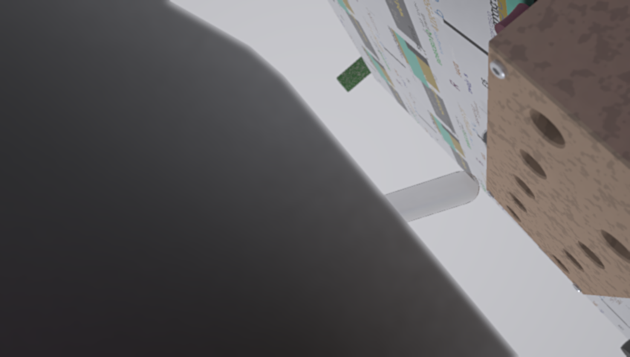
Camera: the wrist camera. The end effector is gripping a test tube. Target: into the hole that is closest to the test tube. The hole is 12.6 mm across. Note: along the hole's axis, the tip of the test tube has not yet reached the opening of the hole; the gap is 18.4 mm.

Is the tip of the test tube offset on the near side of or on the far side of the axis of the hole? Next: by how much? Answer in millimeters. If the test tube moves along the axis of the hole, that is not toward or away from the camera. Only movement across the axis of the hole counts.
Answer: near side, 6.9 mm
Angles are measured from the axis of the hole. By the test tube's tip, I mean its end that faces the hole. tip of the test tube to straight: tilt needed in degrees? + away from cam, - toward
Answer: -8°
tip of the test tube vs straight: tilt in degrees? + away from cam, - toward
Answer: +8°
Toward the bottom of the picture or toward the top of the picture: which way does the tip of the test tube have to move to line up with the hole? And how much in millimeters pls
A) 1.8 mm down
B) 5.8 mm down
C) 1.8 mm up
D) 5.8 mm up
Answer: B
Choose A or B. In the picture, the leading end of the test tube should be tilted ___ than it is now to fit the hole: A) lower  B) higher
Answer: B
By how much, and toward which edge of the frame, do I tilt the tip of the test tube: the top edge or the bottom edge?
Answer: 20° toward the top edge
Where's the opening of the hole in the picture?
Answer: (531, 163)
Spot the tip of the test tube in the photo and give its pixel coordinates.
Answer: (477, 182)
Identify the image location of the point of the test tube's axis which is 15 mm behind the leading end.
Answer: (434, 196)
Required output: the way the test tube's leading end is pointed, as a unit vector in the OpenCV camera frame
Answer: [0.95, -0.31, -0.08]
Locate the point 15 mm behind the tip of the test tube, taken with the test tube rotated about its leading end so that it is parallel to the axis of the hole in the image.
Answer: (441, 210)
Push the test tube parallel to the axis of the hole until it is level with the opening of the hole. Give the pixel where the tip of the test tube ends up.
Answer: (523, 147)
